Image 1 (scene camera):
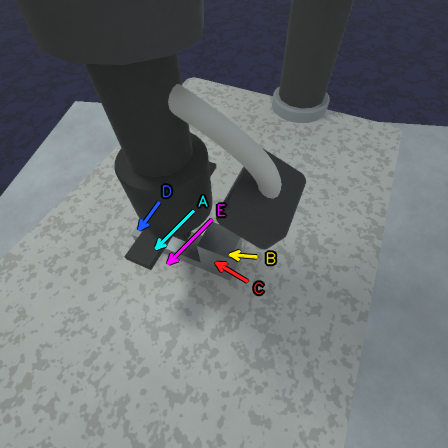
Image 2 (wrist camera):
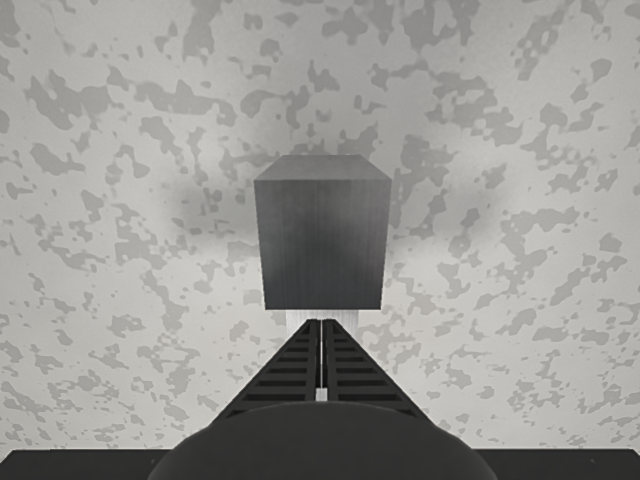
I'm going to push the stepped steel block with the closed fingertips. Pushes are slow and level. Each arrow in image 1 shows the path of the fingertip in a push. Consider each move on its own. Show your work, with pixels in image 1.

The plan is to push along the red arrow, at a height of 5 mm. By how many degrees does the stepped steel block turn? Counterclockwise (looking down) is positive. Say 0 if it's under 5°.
Center of mass: (198, 246)
Path: (246, 281) to (217, 263)
The line of the push goes through the center of mass.
That leaves almost no lever to turn it.
Answer: 0

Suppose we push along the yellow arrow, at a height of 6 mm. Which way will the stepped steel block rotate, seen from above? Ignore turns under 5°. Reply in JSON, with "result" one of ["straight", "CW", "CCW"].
Center of mass: (198, 246)
Path: (256, 256) to (230, 254)
The line of the push goes through the center of mass.
That leaves almost no lever to turn it.
Answer: {"result": "straight"}
